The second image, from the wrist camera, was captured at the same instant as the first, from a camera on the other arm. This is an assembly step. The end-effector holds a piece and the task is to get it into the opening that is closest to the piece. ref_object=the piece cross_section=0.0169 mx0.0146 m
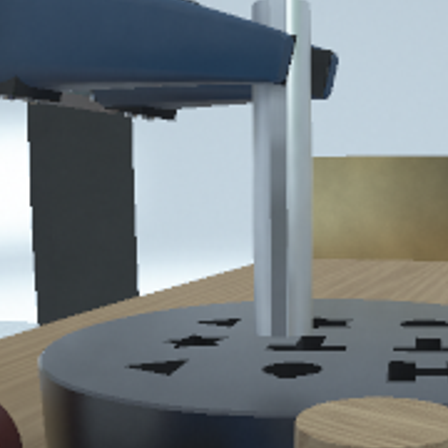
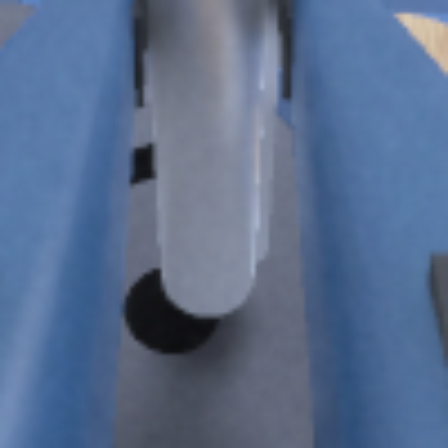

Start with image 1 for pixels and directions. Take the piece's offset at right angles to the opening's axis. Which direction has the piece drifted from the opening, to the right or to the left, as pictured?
It has drifted to the left.
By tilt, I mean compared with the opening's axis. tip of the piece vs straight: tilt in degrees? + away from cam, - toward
-4°
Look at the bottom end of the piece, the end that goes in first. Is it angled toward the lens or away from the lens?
toward
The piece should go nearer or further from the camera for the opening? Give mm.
Further, 4.9 mm.
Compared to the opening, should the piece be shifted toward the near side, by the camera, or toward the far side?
Toward the far side, 4.9 mm.
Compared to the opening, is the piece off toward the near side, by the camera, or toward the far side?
Toward the near side, 4.9 mm.
